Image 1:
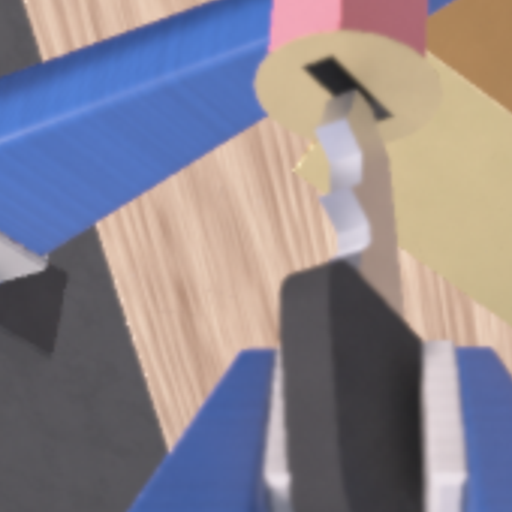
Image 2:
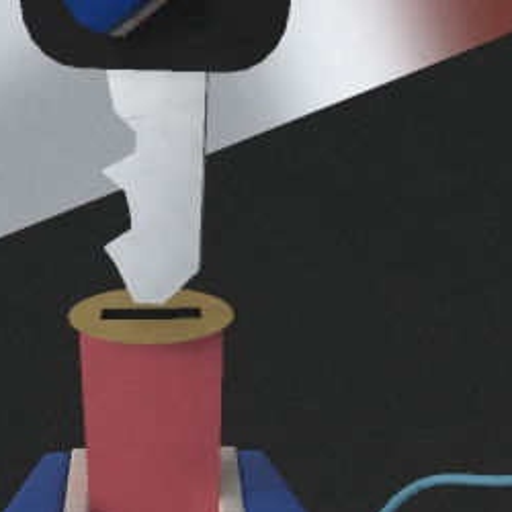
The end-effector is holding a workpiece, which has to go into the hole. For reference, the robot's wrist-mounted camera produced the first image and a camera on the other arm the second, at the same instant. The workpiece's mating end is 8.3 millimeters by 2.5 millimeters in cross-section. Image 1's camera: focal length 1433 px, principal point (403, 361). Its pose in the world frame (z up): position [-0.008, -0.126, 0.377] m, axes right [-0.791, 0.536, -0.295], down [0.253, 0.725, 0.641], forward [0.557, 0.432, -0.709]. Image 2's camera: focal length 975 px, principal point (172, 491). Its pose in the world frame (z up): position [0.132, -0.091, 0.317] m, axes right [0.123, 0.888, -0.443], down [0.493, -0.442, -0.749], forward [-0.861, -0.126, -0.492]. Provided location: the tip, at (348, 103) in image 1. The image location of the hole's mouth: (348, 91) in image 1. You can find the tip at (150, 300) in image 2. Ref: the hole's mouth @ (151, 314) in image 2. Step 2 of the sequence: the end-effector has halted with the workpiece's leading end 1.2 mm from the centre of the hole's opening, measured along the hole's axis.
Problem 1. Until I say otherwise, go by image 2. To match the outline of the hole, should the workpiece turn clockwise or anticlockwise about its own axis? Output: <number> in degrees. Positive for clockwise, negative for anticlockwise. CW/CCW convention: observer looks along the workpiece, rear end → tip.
-8

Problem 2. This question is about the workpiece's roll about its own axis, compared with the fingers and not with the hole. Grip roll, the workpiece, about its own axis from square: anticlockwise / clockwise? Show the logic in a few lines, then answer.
Across its tip, its midline runs from (136, 299) to (165, 301)
Square in the fingers, that would run from (138, 298) to (163, 302)
So it's rolled about 24° anticlockwise
Final answer: anticlockwise

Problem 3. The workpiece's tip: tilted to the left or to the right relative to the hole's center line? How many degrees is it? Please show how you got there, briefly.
Tip at (150, 300)
20 mm back along its center line: (155, 45)
If it were straight, that would be at (146, 46)
The difference has a component of 9.1 px to the right
At about 12.96 px/mm, that's 9.1 / 12.96 = 0.7 mm
Its rear end leans asin(0.7 / 20) = 2° that way, so its tip points to the left
Final answer: 2 degrees left

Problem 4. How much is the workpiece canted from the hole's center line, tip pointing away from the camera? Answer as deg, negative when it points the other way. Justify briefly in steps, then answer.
If it were straight, the workpiece would be seen about 71° from end-on
It's seen about 78° from end-on
Its rear end leans 78 - 71 = 7° further from the camera, so its tip points nearer to the camera
Final answer: -7

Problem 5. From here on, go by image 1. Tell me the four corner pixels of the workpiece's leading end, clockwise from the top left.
(326, 100), (356, 89), (370, 107), (341, 118)

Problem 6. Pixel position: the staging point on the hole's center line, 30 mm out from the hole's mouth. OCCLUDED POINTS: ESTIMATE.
(328, 454)

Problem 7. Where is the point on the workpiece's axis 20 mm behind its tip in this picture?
(368, 332)

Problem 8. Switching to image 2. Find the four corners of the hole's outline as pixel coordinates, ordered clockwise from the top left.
(101, 309), (200, 308), (201, 319), (100, 320)

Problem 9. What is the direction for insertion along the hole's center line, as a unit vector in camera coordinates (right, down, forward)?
[0.01, 0.87, 0.50]

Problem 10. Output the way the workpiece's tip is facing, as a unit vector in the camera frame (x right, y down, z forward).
[-0.03, 0.92, 0.40]

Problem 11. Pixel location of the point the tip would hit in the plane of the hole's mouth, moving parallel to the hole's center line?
(151, 313)

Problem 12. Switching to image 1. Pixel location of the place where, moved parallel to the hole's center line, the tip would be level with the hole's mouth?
(349, 91)

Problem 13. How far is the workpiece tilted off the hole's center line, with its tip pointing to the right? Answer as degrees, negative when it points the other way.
-6

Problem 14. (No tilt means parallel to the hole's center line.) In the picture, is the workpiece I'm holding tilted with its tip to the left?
Yes
